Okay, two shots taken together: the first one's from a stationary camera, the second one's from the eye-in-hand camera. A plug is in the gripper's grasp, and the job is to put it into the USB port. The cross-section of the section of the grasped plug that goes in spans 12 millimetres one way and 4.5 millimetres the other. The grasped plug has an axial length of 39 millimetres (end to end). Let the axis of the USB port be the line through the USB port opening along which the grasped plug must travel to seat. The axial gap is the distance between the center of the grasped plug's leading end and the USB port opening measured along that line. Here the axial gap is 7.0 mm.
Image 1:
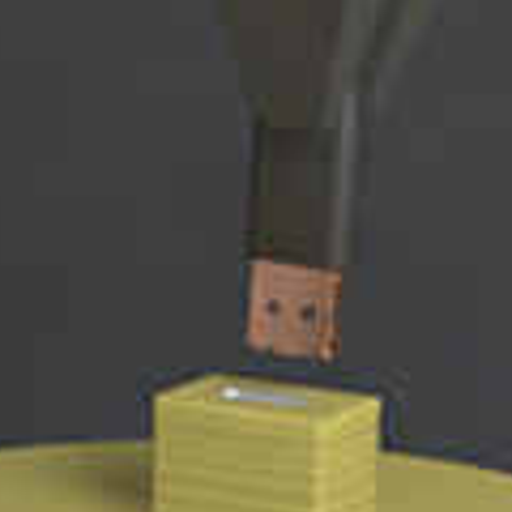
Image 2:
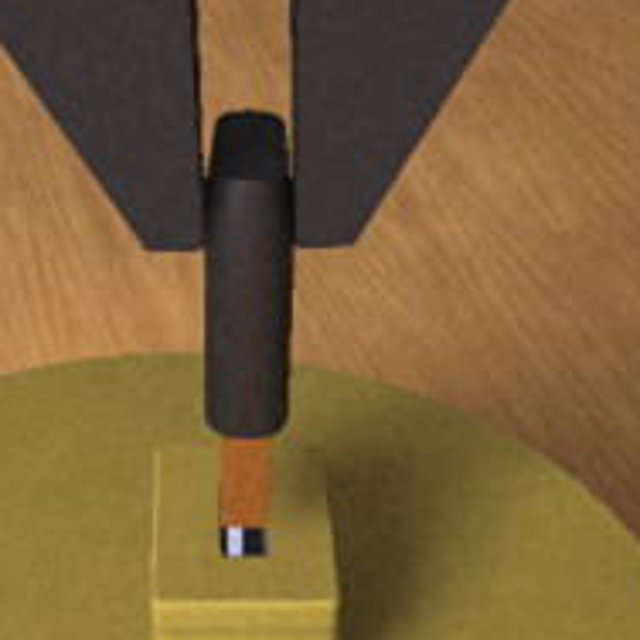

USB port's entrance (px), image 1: (267, 397)
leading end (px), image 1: (294, 349)
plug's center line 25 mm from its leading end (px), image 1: (308, 163)
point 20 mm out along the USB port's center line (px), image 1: (272, 250)
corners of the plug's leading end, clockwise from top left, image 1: (247, 345), (262, 340), (341, 354), (327, 359)
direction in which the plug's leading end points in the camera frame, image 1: [-0.07, 0.94, 0.34]
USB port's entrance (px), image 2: (243, 517)
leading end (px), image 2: (243, 487)
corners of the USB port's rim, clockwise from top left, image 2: (219, 480), (264, 480), (268, 557), (220, 557)
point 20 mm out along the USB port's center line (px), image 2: (246, 356)
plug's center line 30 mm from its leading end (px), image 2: (248, 229)
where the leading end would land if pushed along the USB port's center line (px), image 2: (242, 542)
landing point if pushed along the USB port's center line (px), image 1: (292, 401)
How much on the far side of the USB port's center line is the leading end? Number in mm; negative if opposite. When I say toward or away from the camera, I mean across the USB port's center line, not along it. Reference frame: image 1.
-1.8
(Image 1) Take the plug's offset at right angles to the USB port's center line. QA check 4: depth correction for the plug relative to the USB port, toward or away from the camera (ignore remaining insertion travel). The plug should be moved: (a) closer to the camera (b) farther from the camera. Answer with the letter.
b
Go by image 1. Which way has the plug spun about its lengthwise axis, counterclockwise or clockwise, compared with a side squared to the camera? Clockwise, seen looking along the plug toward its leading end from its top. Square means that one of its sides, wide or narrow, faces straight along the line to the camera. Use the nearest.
clockwise
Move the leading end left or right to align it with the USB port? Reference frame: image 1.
left
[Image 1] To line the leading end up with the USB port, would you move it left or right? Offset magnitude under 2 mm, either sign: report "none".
left
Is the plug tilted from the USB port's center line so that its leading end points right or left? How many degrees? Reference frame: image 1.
left, 2 deg
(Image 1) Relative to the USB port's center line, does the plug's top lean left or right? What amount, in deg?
right, 2 deg
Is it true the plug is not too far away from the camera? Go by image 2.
Yes
